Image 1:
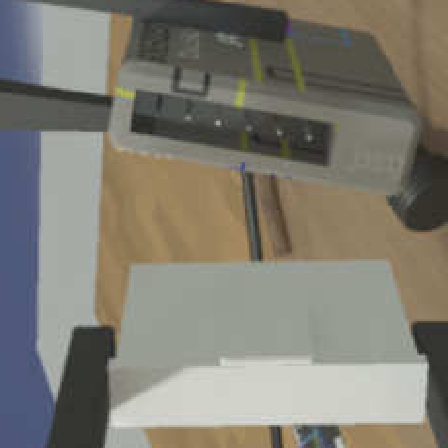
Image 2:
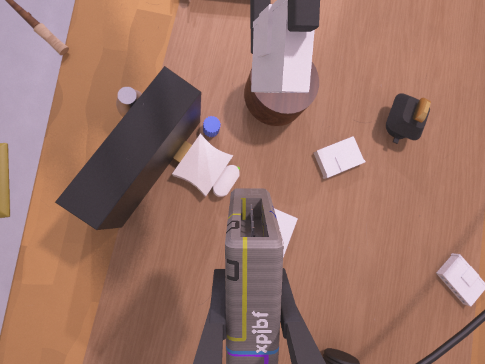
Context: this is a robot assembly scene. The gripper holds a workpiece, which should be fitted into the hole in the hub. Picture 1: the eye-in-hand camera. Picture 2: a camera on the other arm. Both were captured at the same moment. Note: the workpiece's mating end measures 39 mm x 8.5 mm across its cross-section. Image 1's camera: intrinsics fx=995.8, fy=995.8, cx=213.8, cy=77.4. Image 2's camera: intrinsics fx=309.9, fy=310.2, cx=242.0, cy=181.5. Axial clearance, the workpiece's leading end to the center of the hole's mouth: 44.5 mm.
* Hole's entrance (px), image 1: [233, 128]
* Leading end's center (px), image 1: [259, 285]
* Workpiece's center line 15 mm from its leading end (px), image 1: [263, 343]
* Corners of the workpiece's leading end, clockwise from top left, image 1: [130, 262], [387, 258], [385, 306], [133, 311]
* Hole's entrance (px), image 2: [252, 214]
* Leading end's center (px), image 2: [275, 92]
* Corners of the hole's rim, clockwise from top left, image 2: [240, 197], [261, 197], [268, 237], [240, 237]
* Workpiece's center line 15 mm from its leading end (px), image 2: [278, 46]
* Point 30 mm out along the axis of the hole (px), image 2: [253, 134]
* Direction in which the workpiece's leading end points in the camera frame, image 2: [-0.03, 0.96, 0.27]
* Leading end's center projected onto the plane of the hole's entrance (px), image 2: [271, 210]
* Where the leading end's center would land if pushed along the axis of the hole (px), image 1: [248, 167]
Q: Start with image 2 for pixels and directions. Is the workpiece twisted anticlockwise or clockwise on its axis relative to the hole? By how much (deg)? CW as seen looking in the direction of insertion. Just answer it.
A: 12° anticlockwise
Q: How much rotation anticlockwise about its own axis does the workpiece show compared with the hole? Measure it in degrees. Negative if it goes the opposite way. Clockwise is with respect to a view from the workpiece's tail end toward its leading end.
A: 12
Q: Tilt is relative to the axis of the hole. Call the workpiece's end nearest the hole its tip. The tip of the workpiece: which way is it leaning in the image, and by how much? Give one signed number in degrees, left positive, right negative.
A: 2°
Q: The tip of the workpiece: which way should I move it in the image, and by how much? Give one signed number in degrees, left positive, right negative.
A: -2°
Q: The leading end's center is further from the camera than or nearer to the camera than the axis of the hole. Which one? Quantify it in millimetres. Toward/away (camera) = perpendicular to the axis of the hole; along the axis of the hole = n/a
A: 4.9 mm further
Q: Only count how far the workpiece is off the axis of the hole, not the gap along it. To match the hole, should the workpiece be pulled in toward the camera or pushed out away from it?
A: Pulled in
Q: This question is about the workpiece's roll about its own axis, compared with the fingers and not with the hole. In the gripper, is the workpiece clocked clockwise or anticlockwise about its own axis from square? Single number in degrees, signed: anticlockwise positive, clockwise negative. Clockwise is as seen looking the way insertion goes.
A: 1
